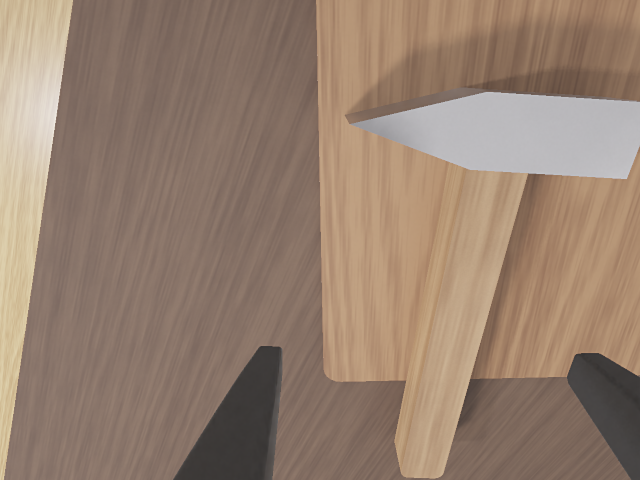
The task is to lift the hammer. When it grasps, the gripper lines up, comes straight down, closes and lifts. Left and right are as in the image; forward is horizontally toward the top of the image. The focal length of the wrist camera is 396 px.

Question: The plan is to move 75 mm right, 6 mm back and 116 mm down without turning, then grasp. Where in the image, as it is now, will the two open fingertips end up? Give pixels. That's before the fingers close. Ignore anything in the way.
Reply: (450, 208) and (579, 212)

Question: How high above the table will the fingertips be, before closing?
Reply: 7 mm

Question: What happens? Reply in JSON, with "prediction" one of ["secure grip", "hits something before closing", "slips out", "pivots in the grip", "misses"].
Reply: {"prediction": "hits something before closing"}
